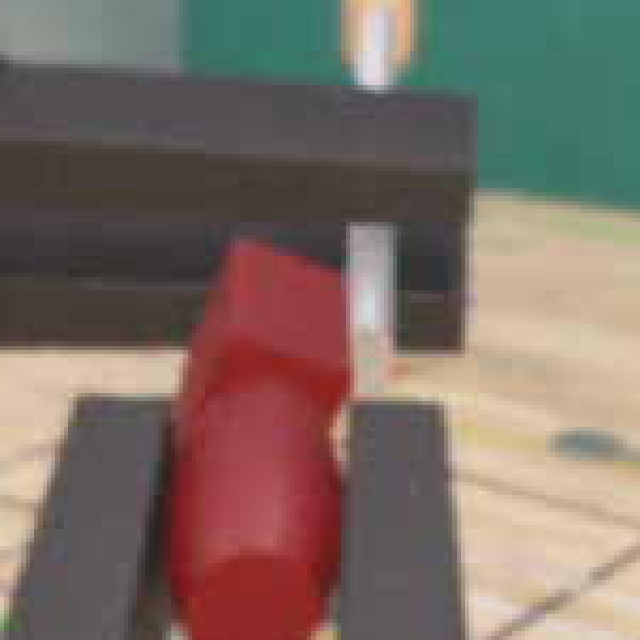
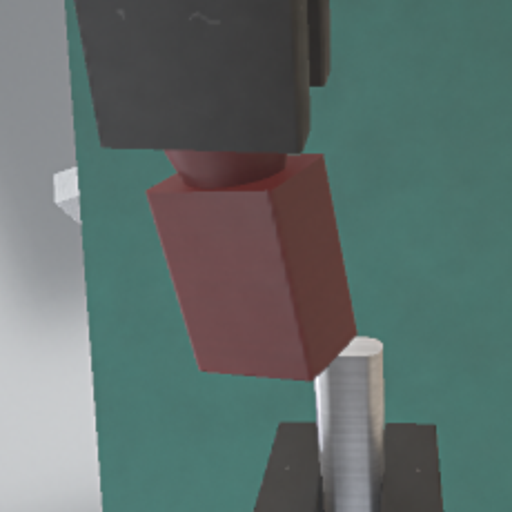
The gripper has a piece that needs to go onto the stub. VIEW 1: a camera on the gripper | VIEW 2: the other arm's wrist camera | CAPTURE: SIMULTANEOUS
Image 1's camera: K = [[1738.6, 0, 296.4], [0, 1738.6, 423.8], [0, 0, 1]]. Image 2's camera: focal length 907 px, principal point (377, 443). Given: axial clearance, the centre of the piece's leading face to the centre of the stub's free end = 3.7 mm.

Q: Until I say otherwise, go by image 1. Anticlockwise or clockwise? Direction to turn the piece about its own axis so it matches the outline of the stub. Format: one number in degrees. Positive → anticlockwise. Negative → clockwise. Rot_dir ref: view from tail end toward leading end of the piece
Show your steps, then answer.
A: Across its leading end, its midline runs from (206, 306) to (318, 347)
Matched to the stub, that would run from (202, 327) to (322, 327)
So it's rolled about 22° clockwise
So: 22
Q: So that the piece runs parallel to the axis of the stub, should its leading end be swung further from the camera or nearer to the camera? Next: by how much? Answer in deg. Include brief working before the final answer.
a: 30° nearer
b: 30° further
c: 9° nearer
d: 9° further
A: Leading end at (262, 327)
30 mm back along its center line: (254, 534)
If it were straight, that would be at (231, 592)
The difference has a component of 55.4 px nearer to the camera
At about 12.3 px/mm, that's 55.4 / 12.3 = 4.5 mm
Its tail end leans asin(4.5 / 30) = 9° that way, so its leading end points further from the camera
So: c
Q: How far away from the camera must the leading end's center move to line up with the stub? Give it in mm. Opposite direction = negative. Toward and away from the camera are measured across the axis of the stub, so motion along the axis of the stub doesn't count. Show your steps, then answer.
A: Image 1: leading end at (262, 327), stub at (368, 363)
Image 2: leading end at (279, 354), stub at (347, 346)
Let g be the gap along the axis, d the offset away from image 1's camera, and s the offset to the right in image 1
s ≈ -8.4 mm
In image 1 it looks -2.5 mm out along the axis: 0.57 g + 0.82 d + 0.04 s = -2.5
In image 2 it looks -0.5 mm out along the axis: 0.87 g - 0.08 d + 0.49 s = -0.5
Solving: g = 3.7 mm, d = -5.2 mm
So: 5.2
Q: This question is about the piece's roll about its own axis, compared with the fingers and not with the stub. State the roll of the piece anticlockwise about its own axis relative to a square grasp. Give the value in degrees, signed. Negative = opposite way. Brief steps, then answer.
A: Across its leading end, its midline runs from (206, 306) to (318, 347)
Square in the fingers, that would run from (202, 327) to (322, 327)
So it's rolled about 22° clockwise
So: -22
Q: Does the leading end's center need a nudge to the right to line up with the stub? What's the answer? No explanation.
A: Yes
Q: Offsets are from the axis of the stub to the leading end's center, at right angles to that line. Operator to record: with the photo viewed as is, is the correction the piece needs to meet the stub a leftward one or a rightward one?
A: Rightward
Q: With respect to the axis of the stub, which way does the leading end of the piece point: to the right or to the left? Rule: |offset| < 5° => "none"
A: none
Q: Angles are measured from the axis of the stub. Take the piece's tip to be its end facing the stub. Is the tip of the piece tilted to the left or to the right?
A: The tip is tilted to the left.
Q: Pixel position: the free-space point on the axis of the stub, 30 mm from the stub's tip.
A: (360, 622)
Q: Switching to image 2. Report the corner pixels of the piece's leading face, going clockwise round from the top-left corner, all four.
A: (196, 373), (248, 328), (360, 335), (314, 384)
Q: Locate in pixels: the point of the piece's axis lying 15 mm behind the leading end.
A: (240, 195)
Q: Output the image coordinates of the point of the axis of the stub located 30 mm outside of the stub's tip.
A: (336, 29)
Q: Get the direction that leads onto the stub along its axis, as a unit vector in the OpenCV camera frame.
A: [0.01, 0.81, 0.59]
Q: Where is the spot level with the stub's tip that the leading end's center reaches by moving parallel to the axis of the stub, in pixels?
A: (282, 388)
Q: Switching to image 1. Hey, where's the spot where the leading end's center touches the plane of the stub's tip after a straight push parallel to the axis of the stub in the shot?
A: (265, 301)
